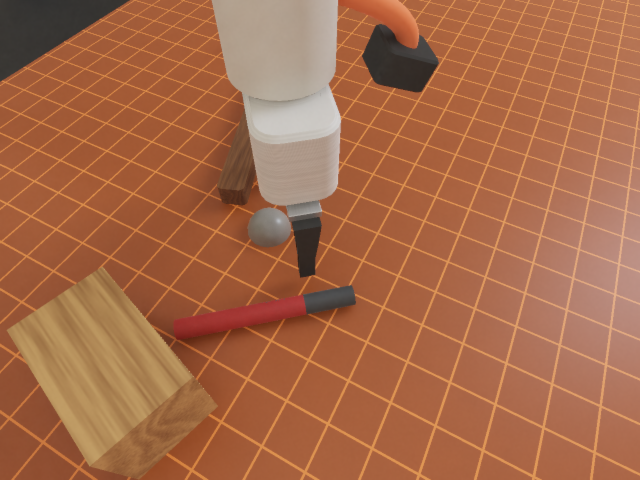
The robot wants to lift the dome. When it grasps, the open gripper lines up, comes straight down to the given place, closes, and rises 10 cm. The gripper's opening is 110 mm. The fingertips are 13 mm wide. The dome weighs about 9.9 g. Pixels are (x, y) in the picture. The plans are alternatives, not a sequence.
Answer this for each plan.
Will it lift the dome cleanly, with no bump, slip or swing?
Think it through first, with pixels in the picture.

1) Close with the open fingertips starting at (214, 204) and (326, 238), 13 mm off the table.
Way in: clear.
The fingers overlap it by 7 mm from their tips.
They meet a corner or a slope.
That's too steep for friction to hold.
Answer: No

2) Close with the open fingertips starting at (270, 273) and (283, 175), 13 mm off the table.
Way in: clear.
The fingers overlap it by 7 mm from their tips.
They meet a corner or a slope.
That's too steep for friction to hold.
Answer: No
